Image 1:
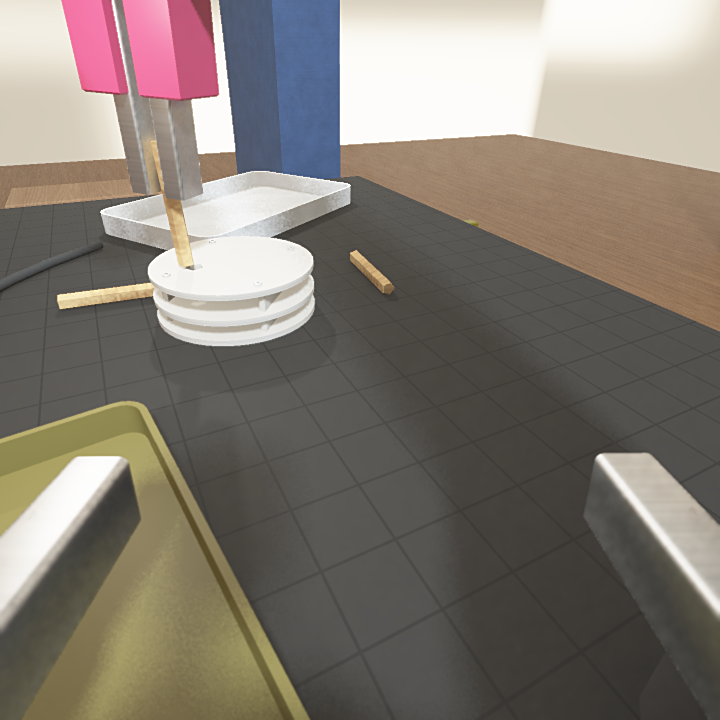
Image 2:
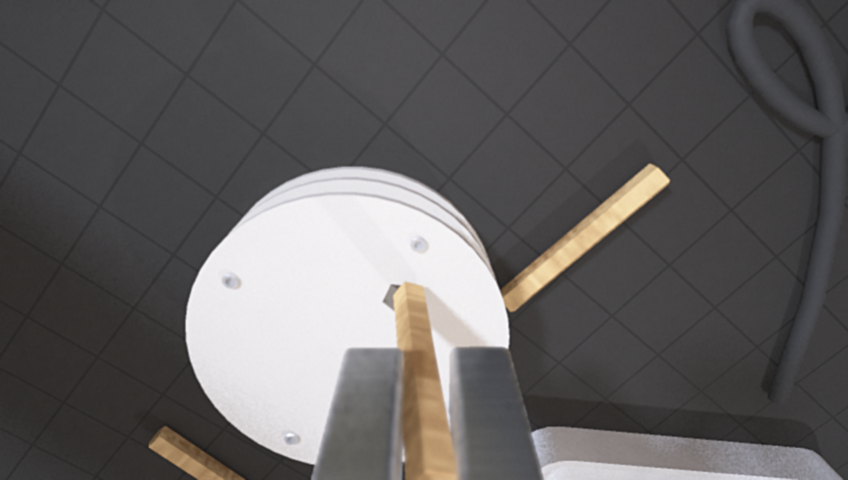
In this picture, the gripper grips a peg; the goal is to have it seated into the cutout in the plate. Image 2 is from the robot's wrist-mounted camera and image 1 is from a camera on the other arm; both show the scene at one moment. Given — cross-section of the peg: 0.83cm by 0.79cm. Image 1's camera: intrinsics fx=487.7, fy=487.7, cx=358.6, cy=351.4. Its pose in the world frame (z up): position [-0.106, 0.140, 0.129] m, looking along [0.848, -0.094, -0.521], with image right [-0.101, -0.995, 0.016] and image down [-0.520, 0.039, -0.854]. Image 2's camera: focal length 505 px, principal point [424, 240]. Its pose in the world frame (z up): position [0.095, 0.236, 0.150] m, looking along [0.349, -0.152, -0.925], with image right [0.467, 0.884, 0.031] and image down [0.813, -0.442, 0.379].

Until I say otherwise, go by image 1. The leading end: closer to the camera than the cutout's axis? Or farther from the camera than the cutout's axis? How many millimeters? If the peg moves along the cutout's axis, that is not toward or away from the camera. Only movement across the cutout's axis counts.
0.0 mm

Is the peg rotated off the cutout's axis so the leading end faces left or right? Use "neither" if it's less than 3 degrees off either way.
neither

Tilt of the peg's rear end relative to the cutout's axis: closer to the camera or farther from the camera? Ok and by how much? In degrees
farther, 3 degrees

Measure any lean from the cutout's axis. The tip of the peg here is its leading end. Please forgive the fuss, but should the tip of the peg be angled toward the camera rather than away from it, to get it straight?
No

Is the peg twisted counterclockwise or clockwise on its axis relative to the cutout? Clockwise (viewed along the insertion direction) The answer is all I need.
clockwise
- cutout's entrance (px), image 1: [194, 267]
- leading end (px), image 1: [186, 264]
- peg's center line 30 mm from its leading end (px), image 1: [174, 208]
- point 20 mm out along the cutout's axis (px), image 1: [188, 231]
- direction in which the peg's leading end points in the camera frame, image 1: [0.03, 0.87, 0.49]
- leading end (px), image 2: [409, 294]
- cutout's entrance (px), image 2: [400, 298]
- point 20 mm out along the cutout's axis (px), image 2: [399, 340]
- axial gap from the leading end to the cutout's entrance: 2.0 mm
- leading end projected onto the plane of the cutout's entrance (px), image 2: [409, 290]
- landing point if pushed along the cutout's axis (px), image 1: [187, 267]

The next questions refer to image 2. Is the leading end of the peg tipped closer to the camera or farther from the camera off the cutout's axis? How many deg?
0 degrees
